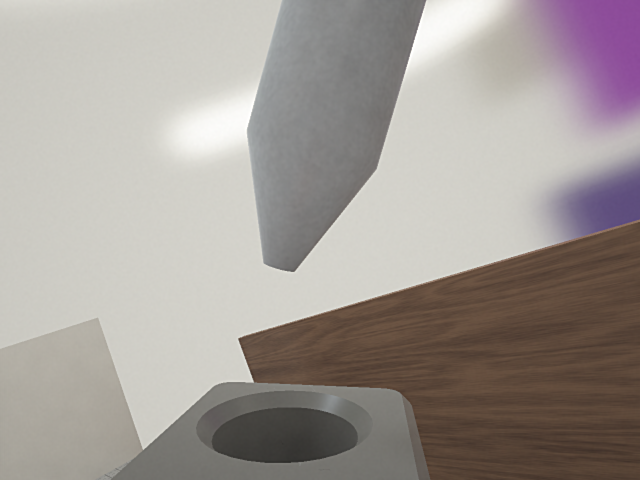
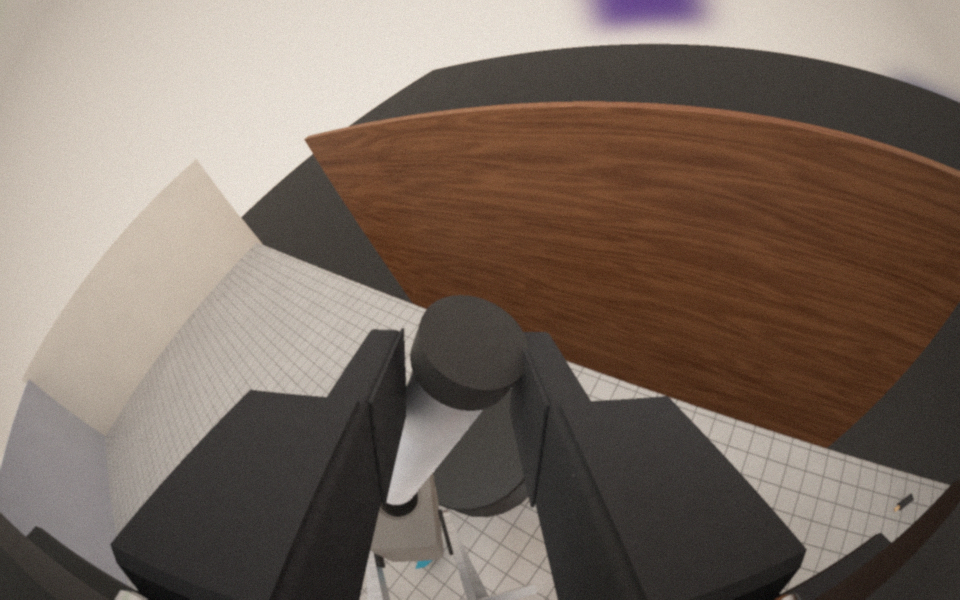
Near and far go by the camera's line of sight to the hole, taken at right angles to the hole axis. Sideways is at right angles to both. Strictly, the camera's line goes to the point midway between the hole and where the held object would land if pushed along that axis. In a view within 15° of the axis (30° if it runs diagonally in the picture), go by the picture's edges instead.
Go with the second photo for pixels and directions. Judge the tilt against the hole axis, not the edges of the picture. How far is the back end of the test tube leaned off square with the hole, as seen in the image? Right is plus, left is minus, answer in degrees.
13.2°
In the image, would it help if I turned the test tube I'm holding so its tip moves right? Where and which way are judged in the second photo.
Yes
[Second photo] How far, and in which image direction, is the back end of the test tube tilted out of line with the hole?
13.2° to the right
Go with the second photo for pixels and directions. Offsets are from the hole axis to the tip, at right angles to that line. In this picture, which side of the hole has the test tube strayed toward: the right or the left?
It has strayed toward the left.
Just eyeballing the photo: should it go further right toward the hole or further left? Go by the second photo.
It should go further right.
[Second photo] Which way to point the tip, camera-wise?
Toward the camera.
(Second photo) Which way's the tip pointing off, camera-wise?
Away from the camera.
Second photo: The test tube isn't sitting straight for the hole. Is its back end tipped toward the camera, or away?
Toward
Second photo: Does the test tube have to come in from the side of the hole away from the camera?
No
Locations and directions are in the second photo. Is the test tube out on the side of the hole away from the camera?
No
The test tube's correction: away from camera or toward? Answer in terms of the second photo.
Away from the camera.
